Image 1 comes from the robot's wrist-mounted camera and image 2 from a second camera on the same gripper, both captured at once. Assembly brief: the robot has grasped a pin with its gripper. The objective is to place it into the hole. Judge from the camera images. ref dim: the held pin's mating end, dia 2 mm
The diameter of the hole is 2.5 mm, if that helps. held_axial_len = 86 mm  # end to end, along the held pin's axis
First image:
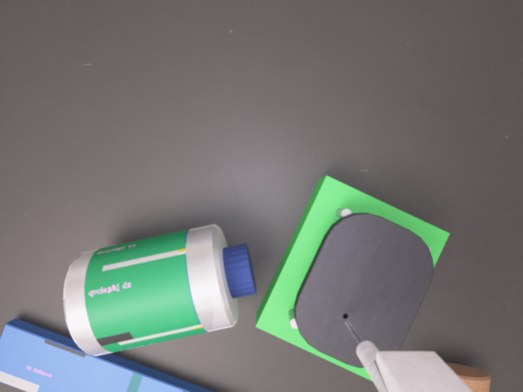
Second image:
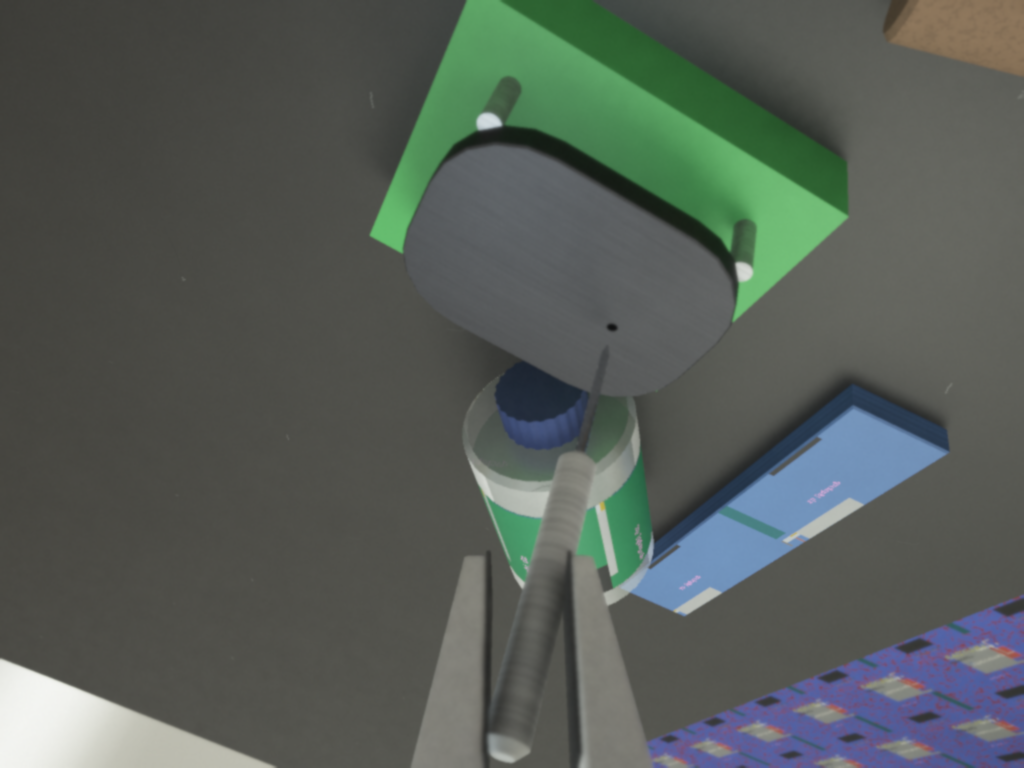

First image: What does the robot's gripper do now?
Move the pin 1 mm right. Then push it straight in.
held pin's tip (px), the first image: (345, 319)
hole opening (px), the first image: (345, 316)
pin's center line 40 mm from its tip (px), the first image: (372, 360)
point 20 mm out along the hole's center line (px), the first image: (356, 332)
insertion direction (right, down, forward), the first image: [0.00, 0.00, 1.00]
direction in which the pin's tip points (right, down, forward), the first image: [0.00, -0.01, 1.00]
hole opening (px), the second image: (612, 327)
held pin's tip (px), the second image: (607, 345)
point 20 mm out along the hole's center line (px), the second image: (594, 394)
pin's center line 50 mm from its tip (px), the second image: (557, 542)
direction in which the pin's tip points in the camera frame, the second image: [0.26, -0.73, 0.64]
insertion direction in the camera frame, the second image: [0.26, -0.73, 0.63]
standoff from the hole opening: 5 mm
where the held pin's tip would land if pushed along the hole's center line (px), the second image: (611, 330)
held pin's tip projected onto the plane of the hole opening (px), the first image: (343, 316)
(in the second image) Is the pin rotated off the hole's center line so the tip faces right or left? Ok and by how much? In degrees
left, 0.4°
